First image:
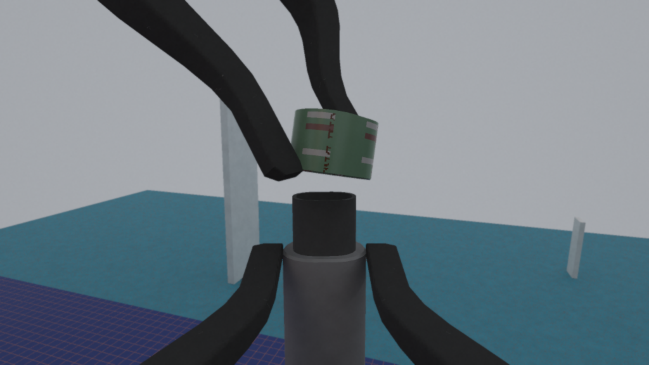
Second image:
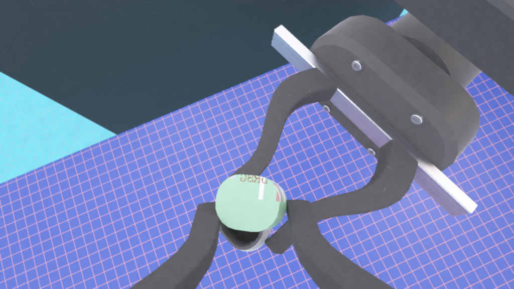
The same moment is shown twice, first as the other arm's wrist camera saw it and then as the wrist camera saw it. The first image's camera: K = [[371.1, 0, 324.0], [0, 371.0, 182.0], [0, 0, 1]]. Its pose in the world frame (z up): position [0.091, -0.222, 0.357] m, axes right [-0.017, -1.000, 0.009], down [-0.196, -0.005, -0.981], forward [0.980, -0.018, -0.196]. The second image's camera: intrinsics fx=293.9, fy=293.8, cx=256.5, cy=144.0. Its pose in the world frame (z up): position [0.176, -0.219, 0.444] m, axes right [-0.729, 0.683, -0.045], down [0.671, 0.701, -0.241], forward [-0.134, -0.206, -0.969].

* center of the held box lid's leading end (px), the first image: (329, 174)
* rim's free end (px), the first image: (324, 195)
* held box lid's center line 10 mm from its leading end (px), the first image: (335, 132)
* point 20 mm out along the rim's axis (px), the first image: (323, 118)
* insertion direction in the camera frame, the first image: [0.00, 0.99, 0.14]
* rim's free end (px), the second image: (240, 226)
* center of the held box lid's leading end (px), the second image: (257, 203)
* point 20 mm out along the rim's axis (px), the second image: (231, 231)
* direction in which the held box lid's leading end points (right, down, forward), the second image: [0.26, 0.21, 0.94]
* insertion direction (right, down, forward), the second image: [0.08, 0.20, 0.98]
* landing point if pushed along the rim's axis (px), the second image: (259, 203)
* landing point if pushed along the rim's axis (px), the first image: (329, 203)
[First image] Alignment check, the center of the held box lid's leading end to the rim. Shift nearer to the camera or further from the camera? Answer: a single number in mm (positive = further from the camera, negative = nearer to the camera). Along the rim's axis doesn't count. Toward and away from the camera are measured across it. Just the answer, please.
10.6
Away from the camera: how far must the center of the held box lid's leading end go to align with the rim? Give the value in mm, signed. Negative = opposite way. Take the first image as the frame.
10.6
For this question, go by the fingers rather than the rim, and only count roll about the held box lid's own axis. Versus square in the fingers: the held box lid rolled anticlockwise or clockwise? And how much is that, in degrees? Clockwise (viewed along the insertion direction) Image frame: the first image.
clockwise, 8.2°
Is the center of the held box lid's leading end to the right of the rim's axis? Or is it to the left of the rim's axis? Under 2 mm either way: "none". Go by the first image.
none
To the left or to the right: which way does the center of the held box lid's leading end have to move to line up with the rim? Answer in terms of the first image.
left
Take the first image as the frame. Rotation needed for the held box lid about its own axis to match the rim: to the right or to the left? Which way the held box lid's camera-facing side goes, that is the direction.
left
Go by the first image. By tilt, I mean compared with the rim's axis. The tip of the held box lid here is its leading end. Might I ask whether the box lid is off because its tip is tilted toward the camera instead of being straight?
Yes
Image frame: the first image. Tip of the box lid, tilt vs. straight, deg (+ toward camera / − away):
7.4°
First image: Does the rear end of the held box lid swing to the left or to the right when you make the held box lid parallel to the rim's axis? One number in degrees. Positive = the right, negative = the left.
-7.8
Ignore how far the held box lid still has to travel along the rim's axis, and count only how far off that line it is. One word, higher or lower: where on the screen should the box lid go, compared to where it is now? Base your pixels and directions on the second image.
lower
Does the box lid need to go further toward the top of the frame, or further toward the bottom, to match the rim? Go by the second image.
Further toward the bottom
